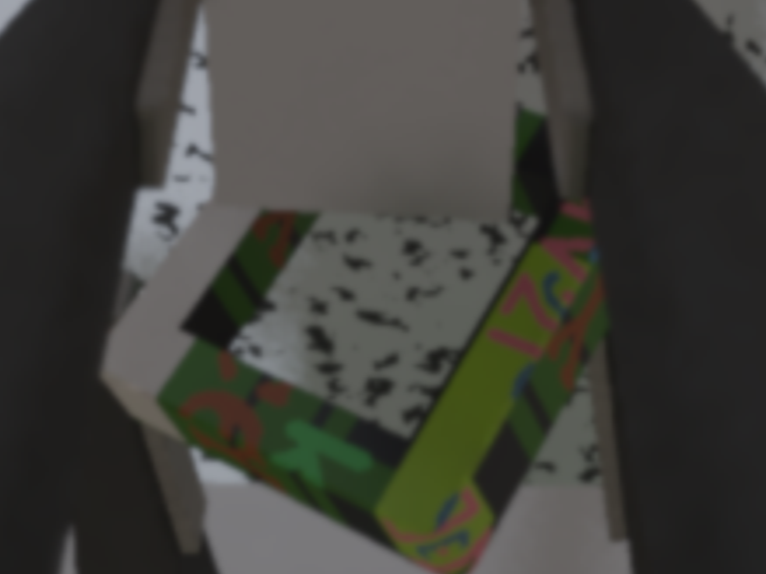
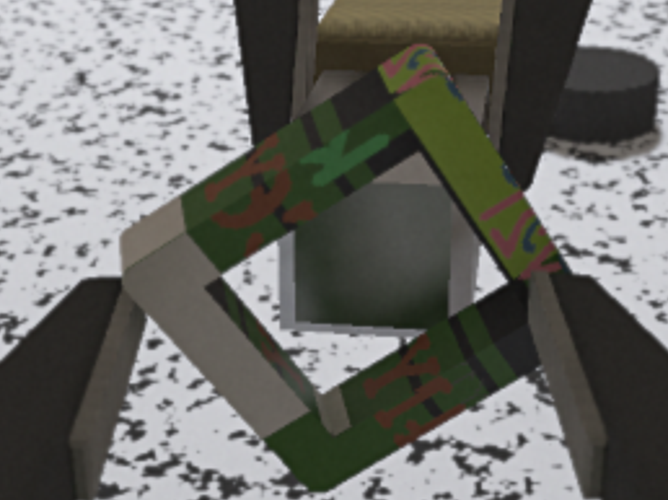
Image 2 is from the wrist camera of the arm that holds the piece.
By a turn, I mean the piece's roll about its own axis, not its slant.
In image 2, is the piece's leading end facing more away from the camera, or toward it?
away

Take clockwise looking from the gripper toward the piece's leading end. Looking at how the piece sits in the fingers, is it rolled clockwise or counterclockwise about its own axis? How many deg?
counterclockwise, 31°

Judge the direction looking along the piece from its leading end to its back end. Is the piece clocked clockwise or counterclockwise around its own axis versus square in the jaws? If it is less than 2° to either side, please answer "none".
clockwise
